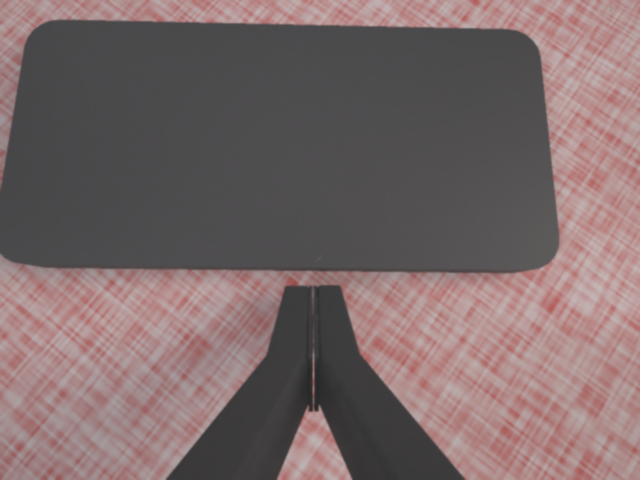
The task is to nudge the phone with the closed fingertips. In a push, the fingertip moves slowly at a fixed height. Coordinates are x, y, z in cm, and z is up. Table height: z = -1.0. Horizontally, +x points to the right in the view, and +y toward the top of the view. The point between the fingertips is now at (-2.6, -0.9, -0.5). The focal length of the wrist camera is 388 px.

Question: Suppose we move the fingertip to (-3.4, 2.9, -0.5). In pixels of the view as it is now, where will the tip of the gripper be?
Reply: (284, 182)

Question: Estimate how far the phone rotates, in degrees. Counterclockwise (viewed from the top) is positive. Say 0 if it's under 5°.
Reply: 0
